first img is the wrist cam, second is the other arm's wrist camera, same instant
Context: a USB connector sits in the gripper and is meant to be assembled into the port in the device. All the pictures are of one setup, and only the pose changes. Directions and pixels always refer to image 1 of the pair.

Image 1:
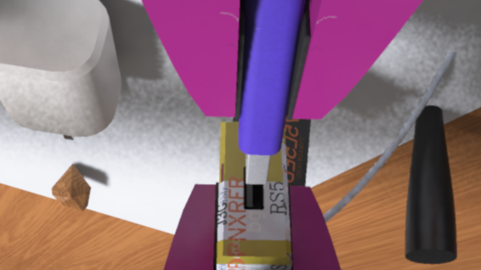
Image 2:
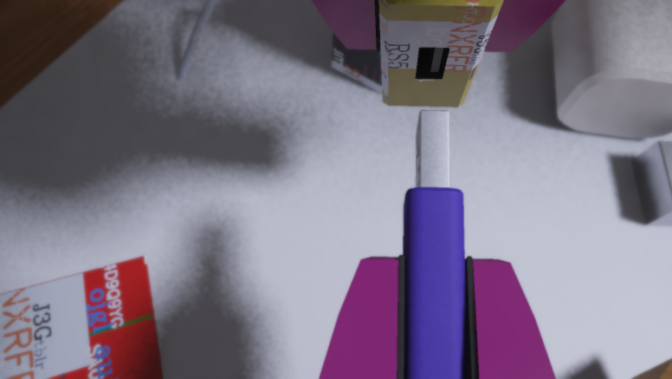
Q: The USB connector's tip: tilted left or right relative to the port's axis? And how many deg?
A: 0 degrees
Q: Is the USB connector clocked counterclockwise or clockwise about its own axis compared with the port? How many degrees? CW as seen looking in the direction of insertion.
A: 0 degrees
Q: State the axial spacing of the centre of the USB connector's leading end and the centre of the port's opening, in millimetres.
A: 10.1 mm

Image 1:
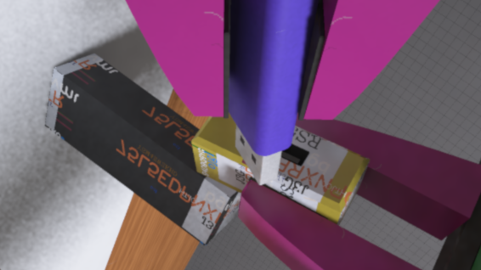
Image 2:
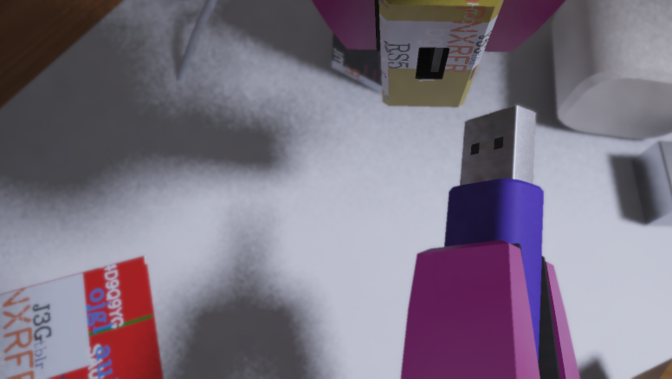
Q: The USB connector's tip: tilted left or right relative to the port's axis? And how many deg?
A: Left, 3 degrees
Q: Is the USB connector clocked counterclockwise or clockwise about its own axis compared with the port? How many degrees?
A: Clockwise, 34 degrees
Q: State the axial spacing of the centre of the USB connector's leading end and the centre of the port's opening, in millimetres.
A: 8.3 mm

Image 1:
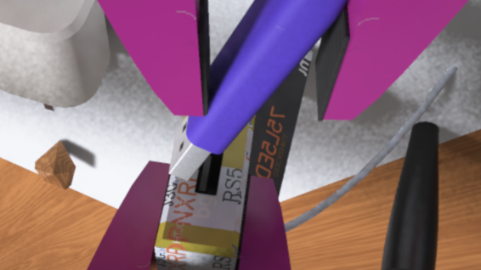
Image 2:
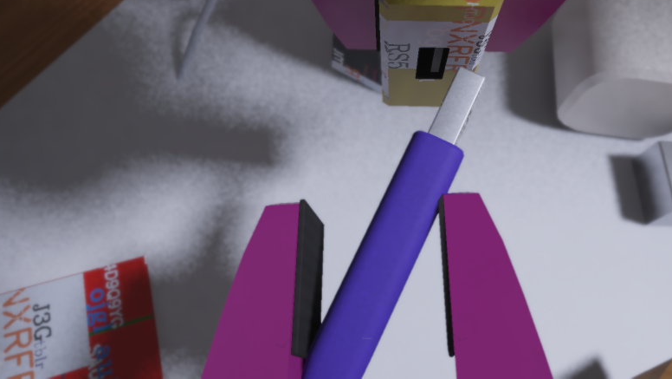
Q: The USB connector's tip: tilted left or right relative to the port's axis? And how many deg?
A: Left, 25 degrees
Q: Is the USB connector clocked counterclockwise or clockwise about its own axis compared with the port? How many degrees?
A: Counterclockwise, 2 degrees
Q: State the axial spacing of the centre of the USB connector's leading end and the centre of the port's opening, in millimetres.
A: 3.1 mm

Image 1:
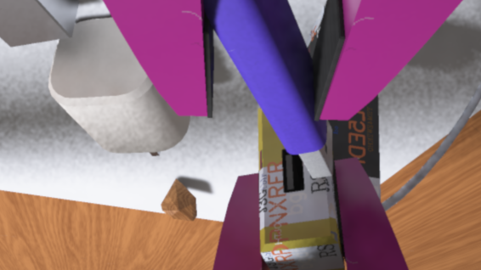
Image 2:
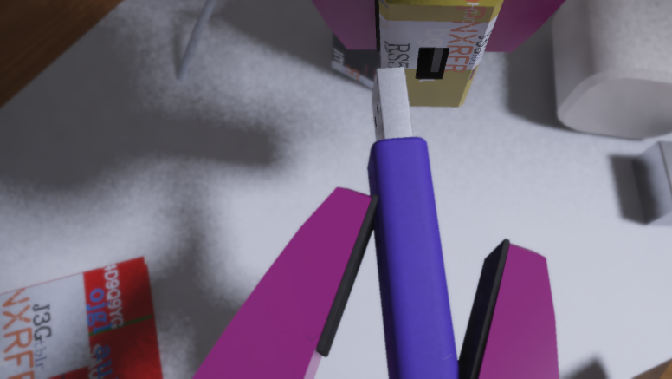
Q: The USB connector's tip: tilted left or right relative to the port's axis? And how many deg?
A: Right, 8 degrees
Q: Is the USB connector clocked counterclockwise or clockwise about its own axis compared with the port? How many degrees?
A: Clockwise, 5 degrees
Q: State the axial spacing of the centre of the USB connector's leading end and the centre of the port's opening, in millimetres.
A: 3.5 mm
